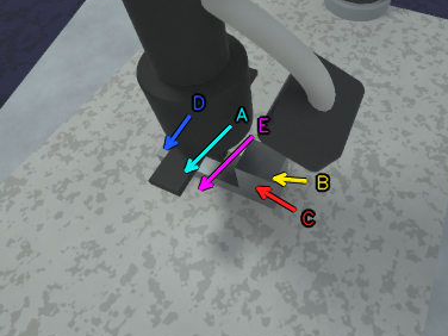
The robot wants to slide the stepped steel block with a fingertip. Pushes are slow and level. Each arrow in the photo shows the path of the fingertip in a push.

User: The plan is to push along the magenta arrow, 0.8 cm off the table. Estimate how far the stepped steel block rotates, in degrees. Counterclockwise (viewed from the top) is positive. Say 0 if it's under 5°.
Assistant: 48
